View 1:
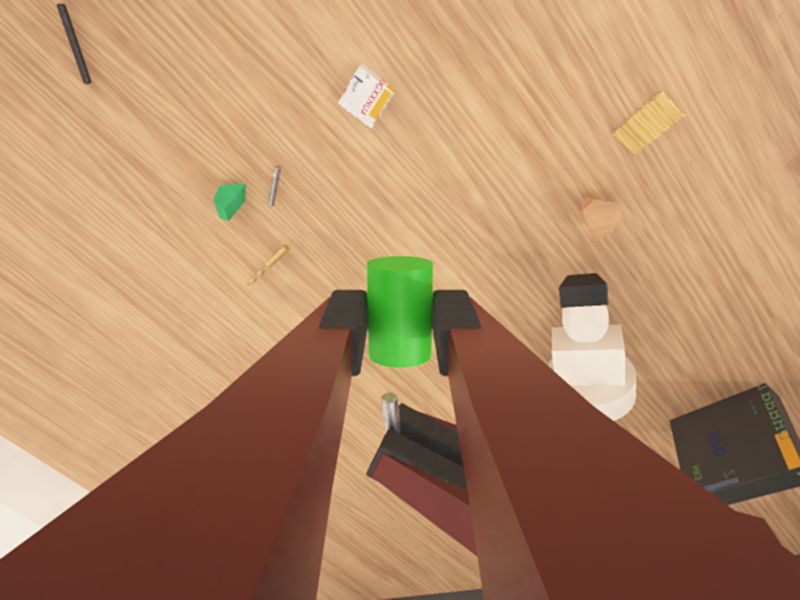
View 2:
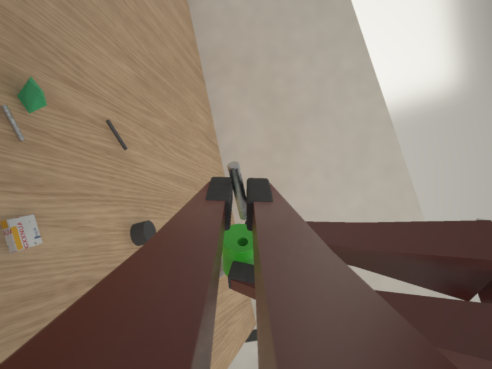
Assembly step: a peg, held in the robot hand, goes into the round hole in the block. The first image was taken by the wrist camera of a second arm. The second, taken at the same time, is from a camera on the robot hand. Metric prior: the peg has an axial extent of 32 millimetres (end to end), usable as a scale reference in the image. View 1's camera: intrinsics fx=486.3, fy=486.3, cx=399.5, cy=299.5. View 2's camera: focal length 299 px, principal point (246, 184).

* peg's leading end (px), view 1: (389, 396)
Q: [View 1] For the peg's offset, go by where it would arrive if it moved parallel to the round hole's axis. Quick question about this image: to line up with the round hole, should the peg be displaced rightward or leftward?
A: It should be displaced rightward.
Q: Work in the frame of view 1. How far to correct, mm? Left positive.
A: -5.2 mm
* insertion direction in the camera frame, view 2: [-0.04, 0.73, 0.68]
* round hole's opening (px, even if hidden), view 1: (408, 357)
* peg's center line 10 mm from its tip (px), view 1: (391, 425)
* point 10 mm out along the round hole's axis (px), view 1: (408, 391)
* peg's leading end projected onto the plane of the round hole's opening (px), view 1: (388, 356)
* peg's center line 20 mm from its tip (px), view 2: (237, 185)
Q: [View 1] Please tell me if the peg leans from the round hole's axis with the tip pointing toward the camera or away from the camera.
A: toward
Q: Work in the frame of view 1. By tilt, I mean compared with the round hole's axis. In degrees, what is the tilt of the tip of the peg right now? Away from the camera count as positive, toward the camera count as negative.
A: -9.4°
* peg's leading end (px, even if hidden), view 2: (244, 216)
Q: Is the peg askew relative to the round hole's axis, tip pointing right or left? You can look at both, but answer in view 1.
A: left
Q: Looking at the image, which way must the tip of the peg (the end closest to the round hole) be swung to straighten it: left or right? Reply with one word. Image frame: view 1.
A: right
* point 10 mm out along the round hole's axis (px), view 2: (243, 228)
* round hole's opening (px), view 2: (242, 241)
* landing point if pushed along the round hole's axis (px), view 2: (244, 233)
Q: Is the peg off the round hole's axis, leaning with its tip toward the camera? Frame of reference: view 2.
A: no
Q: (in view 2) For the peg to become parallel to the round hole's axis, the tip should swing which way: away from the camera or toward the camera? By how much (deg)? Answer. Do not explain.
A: 2.2° toward
